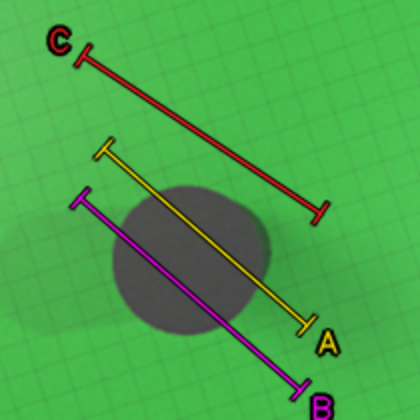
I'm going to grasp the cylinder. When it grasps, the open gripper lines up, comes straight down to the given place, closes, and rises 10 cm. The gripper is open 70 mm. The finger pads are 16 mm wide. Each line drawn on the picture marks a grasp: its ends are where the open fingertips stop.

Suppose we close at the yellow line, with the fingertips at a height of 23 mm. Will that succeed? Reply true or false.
true
